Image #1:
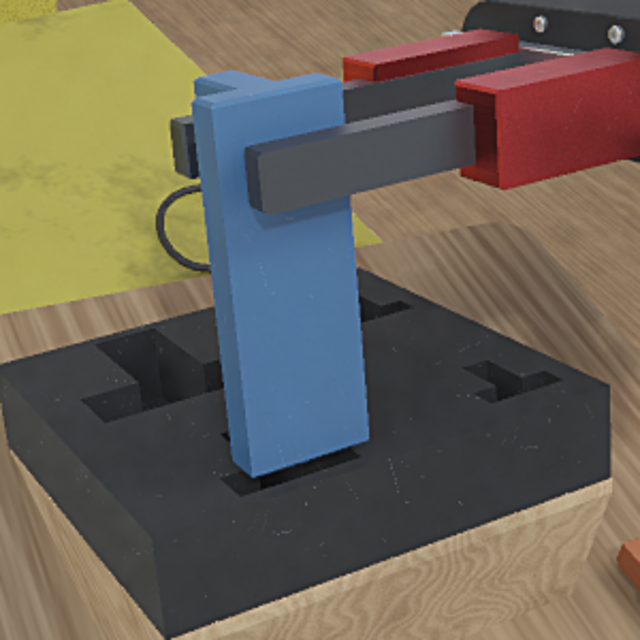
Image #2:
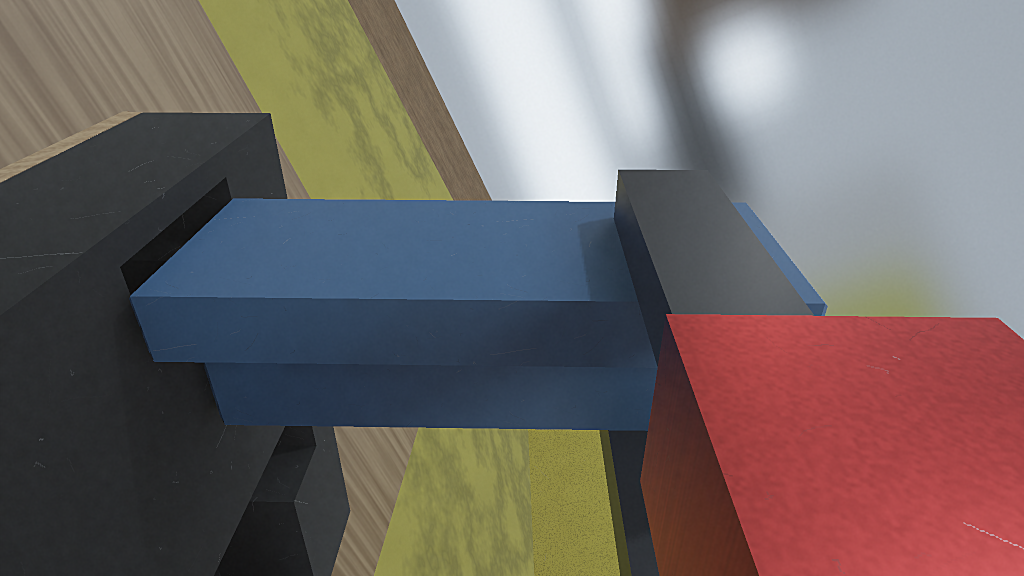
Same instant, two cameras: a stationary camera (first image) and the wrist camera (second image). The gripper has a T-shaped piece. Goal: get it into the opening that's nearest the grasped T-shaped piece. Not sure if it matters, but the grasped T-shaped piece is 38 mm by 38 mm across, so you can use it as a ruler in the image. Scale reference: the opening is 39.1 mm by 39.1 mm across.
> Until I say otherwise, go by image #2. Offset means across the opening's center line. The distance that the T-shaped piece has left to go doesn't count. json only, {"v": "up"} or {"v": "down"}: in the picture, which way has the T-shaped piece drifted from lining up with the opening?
{"v": "down"}
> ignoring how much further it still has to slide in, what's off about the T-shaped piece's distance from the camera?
it's too close
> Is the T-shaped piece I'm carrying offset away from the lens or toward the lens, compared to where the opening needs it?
It's offset toward the lens.
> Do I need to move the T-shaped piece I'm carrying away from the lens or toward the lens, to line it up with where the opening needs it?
I need to move it away from the lens.
